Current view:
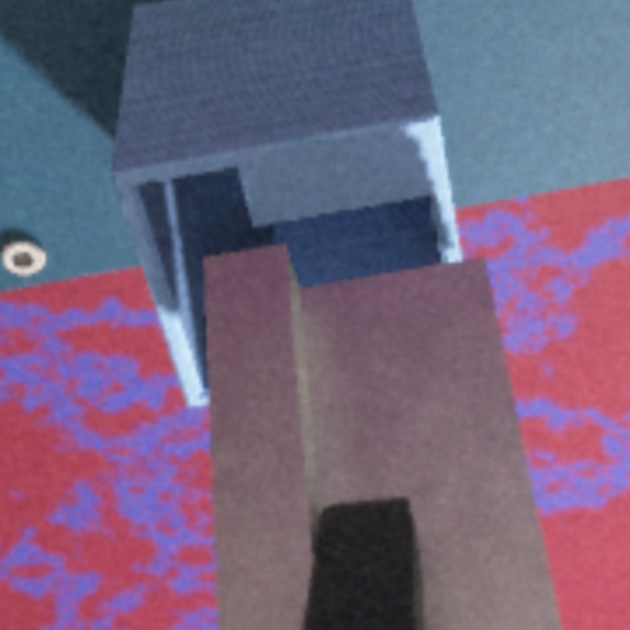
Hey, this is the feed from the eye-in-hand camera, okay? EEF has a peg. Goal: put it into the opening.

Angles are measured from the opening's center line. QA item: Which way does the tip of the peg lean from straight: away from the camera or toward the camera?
The tip leans 16° toward the camera.
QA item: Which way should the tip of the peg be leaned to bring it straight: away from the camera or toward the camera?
The tip should be leaned 16° away from the camera.
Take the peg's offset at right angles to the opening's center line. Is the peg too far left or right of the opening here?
right
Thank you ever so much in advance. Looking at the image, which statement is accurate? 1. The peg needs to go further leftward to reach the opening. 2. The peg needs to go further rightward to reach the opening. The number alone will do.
1
